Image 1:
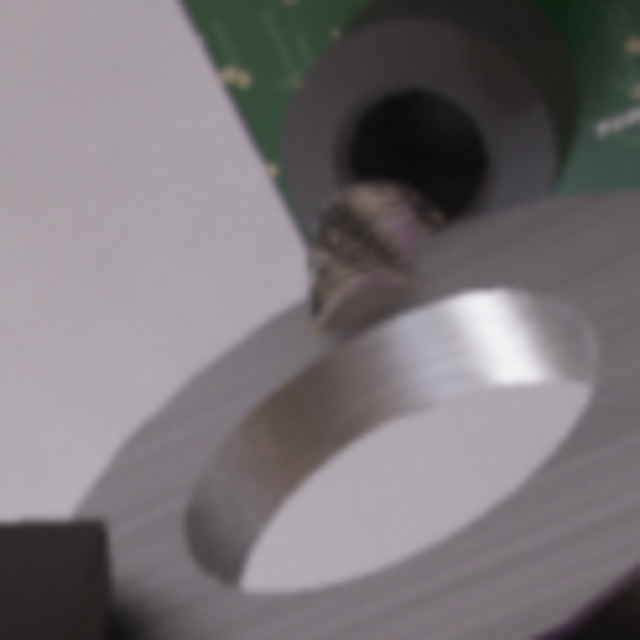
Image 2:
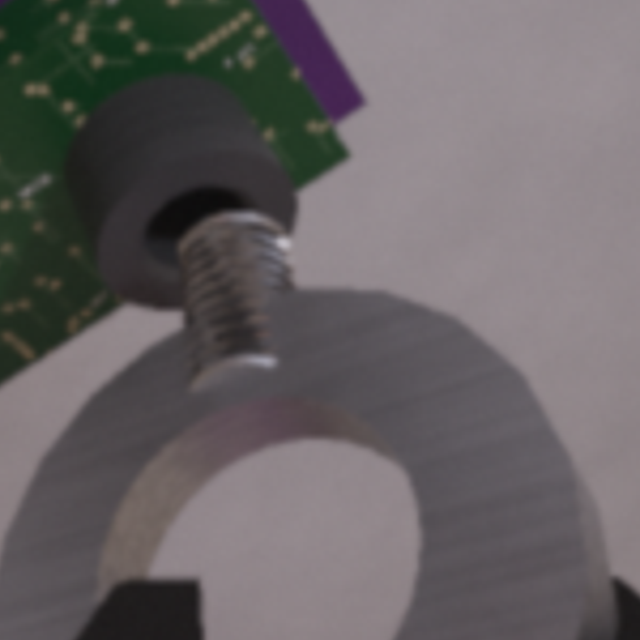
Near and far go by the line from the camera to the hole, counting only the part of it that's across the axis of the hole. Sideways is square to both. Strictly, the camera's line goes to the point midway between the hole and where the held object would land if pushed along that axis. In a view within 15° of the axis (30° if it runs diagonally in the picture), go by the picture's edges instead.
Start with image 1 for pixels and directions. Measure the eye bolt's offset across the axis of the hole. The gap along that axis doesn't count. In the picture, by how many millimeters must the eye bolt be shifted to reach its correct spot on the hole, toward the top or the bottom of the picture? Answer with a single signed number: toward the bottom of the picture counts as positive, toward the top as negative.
-3.6 mm
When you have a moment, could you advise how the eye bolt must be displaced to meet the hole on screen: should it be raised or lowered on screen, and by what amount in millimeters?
Raised, 3.6 mm
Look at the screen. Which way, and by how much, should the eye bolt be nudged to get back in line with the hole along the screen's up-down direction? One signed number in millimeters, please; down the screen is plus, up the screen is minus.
-3.6 mm
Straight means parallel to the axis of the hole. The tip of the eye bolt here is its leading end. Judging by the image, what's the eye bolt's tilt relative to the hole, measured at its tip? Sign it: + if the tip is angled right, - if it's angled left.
-17°
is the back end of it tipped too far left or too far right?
right
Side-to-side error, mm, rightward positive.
-1.0 mm
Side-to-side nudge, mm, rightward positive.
1.0 mm
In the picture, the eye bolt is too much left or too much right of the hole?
Too much left
